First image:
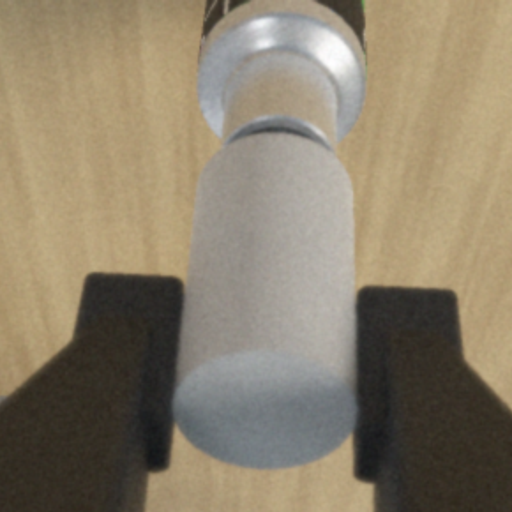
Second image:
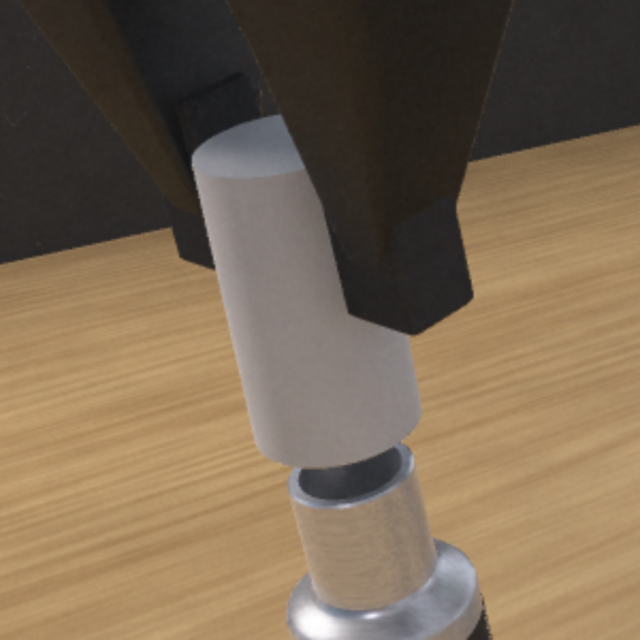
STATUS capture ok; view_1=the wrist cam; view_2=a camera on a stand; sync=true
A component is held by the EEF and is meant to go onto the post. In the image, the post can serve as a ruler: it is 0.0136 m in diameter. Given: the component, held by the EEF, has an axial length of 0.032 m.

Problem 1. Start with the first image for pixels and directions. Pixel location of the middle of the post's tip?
[277, 168]

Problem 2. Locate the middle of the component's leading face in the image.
[274, 197]

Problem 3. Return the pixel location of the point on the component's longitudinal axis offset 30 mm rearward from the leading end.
[265, 401]

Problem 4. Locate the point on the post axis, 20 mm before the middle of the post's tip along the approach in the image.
[271, 284]

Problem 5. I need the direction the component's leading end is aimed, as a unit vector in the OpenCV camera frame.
[0.04, -0.80, 0.60]

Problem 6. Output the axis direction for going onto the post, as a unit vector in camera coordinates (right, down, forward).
[0.05, -0.77, 0.63]

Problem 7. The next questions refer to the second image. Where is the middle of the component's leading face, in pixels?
[339, 425]

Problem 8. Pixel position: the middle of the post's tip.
[350, 469]

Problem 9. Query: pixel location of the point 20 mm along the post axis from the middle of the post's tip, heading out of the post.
[308, 302]

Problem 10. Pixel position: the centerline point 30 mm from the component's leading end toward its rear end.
[283, 157]

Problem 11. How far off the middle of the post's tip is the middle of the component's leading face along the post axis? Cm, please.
0.55 cm

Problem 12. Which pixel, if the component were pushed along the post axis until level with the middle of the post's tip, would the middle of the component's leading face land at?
[350, 470]

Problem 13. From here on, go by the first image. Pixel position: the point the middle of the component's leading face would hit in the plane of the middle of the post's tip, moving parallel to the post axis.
[275, 167]

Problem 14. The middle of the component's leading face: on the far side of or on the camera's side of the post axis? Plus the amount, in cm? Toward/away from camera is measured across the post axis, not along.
Camera's side, 0.01 cm

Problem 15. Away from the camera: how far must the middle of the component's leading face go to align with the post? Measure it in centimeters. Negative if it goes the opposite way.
0.01

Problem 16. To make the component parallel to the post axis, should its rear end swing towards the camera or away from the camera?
Towards
